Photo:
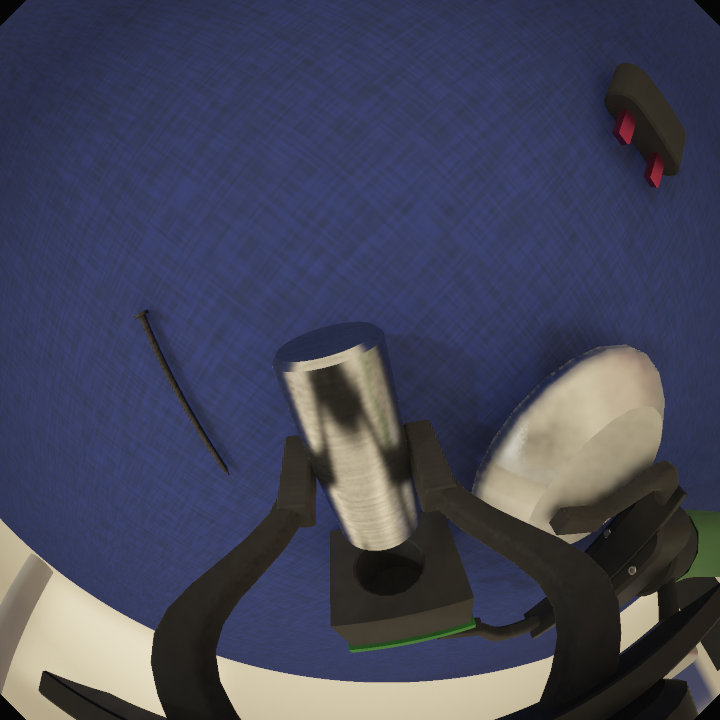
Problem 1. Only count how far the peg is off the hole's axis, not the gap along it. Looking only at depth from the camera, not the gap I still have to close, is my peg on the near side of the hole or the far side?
It's on the far side.
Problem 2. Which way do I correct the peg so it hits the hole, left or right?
left
